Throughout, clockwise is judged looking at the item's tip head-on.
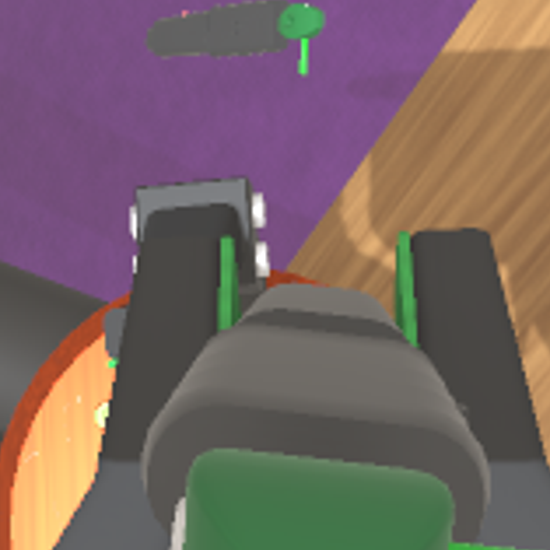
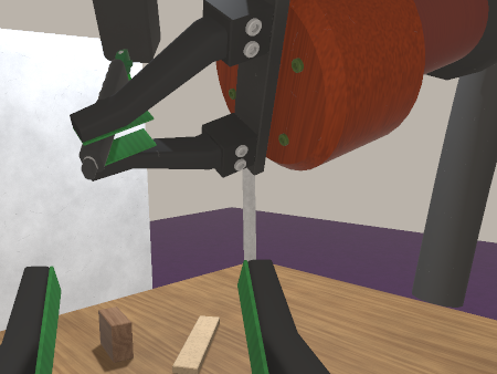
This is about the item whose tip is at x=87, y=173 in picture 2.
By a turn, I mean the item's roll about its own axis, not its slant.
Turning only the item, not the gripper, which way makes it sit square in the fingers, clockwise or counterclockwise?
clockwise
